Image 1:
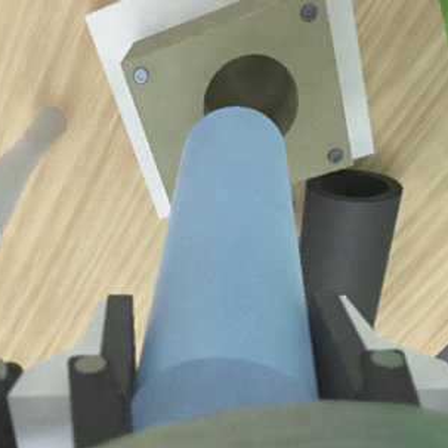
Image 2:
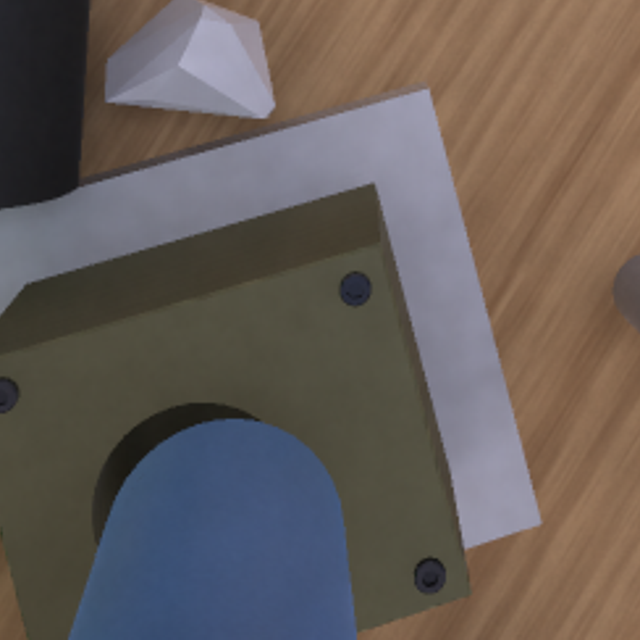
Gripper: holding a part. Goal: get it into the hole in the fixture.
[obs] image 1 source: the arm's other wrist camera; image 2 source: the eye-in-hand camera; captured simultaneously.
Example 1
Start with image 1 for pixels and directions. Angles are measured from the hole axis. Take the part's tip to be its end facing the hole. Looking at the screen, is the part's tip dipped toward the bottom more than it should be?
No

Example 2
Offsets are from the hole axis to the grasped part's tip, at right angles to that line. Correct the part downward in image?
No

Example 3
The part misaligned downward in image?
Yes

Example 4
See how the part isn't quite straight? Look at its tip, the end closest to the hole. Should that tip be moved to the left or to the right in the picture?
Left

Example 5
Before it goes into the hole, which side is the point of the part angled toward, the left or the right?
It's angled toward the right.

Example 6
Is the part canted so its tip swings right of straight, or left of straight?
Right

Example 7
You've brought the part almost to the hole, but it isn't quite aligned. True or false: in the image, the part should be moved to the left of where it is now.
False

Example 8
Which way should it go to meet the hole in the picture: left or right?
Right

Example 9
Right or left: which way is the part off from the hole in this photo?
It's off to the left.
